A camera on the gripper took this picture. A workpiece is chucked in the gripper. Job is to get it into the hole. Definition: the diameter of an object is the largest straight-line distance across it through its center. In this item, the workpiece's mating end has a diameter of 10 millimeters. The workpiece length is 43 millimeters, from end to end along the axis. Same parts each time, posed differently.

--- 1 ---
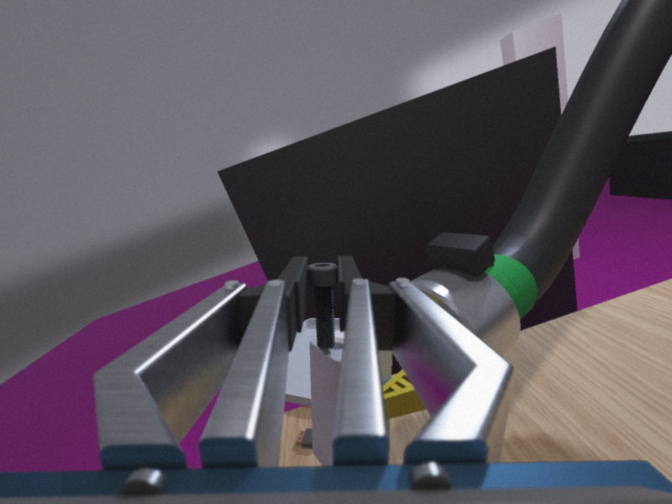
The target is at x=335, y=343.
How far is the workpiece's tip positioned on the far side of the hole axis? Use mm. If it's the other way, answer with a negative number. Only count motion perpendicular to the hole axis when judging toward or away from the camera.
-7.5

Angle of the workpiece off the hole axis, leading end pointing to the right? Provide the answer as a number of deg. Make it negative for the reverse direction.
+1
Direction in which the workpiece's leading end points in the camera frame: [0.04, 0.99, 0.14]

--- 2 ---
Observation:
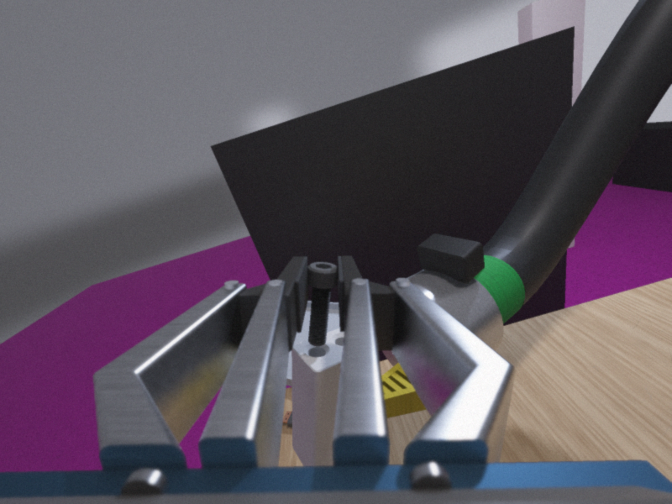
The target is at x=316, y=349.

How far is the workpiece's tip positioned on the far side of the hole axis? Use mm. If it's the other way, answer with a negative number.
-3.0

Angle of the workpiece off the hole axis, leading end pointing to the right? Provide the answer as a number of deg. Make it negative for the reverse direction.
-4
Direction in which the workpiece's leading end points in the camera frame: [-0.09, 0.96, 0.25]

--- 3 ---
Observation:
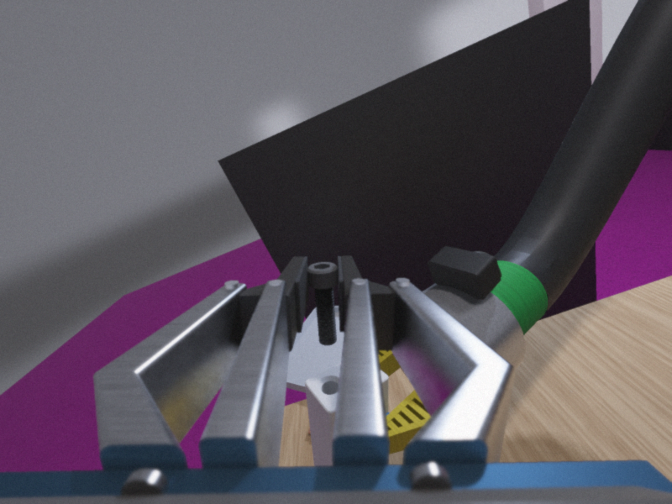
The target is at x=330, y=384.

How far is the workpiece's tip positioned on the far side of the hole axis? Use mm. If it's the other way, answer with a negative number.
+4.1

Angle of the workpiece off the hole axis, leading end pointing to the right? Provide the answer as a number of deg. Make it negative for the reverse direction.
0
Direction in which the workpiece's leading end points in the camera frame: [0.06, 0.96, 0.28]

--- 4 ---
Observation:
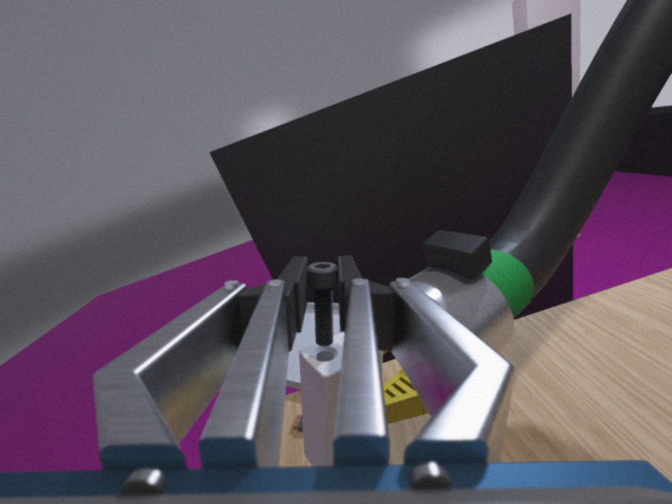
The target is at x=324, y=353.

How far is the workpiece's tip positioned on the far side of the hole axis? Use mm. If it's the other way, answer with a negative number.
0.0

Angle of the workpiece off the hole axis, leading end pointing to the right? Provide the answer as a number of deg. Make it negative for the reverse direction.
0
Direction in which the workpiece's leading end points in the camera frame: [0.01, 0.97, 0.25]

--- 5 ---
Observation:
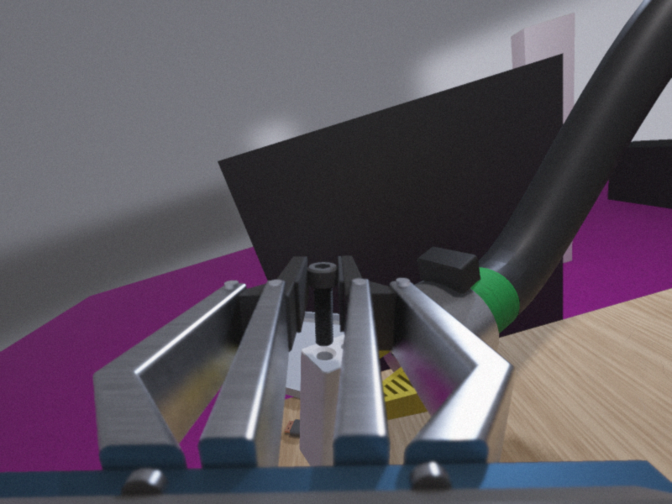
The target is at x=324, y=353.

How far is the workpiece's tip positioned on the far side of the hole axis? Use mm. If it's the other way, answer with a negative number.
-13.3

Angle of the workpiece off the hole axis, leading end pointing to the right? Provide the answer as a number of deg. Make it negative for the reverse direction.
+3
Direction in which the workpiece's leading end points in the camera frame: [0.01, 0.97, 0.25]
